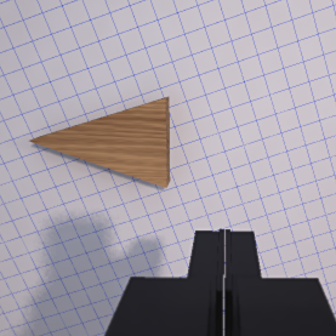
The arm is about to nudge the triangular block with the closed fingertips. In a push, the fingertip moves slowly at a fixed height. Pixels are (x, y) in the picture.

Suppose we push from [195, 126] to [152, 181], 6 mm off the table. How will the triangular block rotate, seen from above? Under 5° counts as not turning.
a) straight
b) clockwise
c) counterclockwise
b

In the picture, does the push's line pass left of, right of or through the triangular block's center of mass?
Right of it

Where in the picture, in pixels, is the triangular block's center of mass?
[123, 140]
